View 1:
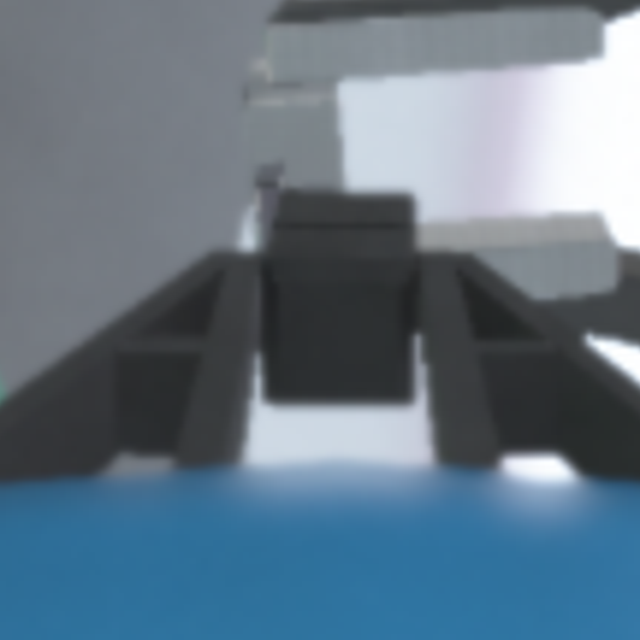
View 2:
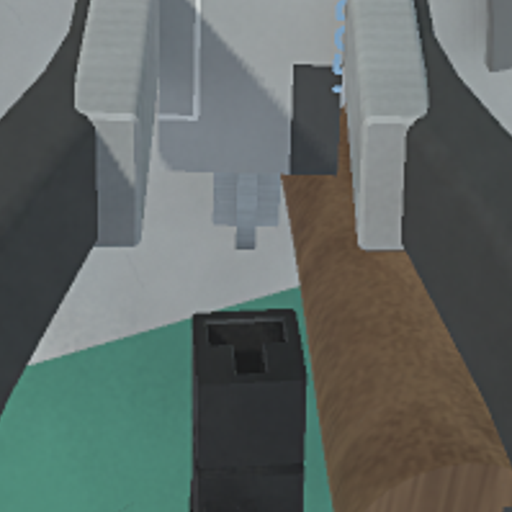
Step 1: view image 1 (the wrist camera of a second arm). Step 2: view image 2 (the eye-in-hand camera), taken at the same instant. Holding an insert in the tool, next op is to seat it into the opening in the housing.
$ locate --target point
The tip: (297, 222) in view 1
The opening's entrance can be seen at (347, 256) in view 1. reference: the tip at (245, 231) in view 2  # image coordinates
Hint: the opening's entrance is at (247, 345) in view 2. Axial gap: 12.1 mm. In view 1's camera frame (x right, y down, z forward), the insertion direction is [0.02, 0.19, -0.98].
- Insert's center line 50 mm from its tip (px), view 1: (301, 127)
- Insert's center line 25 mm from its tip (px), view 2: (251, 39)
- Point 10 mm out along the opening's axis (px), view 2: (248, 274)
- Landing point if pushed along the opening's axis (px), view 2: (244, 316)
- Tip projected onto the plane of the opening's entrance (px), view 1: (289, 255)

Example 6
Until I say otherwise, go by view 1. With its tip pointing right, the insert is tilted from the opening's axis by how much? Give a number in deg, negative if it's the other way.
2

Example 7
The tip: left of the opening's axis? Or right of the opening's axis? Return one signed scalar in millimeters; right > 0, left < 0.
-5.2

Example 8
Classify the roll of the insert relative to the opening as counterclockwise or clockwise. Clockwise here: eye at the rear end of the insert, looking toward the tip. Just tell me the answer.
Clockwise

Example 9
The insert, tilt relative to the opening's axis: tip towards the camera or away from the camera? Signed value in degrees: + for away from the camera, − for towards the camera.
-1
